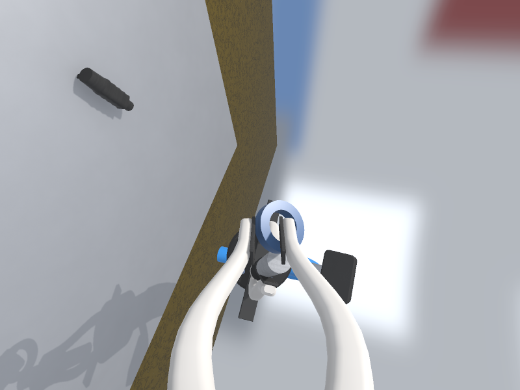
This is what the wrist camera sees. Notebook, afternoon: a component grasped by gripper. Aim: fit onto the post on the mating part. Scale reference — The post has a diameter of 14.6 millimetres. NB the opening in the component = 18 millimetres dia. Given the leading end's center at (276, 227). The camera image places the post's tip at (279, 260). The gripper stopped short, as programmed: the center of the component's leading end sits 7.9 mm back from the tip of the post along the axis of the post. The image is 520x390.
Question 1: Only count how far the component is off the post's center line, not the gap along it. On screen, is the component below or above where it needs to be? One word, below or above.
above
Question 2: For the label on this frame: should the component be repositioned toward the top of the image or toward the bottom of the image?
Bottom
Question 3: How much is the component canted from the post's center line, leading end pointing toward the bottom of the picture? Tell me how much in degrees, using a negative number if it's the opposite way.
-2
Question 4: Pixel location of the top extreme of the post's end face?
(279, 247)
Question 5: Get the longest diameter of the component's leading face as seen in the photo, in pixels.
51
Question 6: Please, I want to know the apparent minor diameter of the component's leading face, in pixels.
41
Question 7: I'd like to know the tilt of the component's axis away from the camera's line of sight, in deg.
35
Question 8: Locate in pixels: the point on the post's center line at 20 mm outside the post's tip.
(288, 255)
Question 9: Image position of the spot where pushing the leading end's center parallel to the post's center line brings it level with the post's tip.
(273, 231)
